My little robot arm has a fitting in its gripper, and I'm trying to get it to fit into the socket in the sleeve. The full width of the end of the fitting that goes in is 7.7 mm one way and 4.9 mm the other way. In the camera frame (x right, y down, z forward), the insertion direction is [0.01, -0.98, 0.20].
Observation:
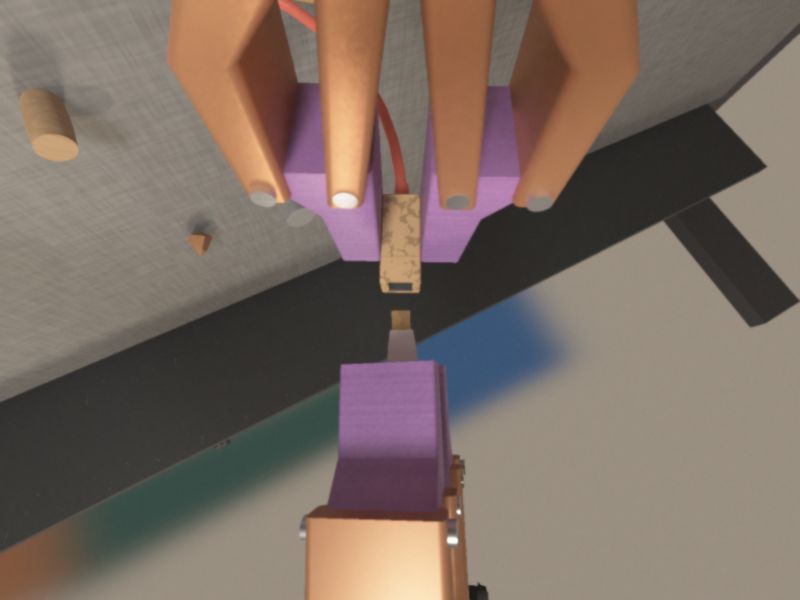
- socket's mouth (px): (400, 286)
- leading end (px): (400, 312)
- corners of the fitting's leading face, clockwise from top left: (391, 310), (409, 310), (408, 315), (392, 315)
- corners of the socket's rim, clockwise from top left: (388, 282), (411, 283), (411, 290), (390, 290)
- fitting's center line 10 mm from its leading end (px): (401, 348)
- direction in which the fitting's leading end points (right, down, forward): [-0.03, -0.98, 0.22]
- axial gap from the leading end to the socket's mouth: 6.3 mm
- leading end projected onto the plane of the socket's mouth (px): (400, 291)
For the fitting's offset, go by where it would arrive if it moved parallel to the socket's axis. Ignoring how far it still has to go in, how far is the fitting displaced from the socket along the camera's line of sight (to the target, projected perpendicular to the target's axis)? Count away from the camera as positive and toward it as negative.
+4.9 mm
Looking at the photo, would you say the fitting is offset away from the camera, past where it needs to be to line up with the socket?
Yes
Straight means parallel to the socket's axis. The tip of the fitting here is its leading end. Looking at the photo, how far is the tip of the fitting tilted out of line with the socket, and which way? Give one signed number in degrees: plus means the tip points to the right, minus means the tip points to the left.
-2.7°
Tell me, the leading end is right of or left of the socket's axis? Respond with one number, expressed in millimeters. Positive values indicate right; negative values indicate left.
0.1
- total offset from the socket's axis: 4.9 mm
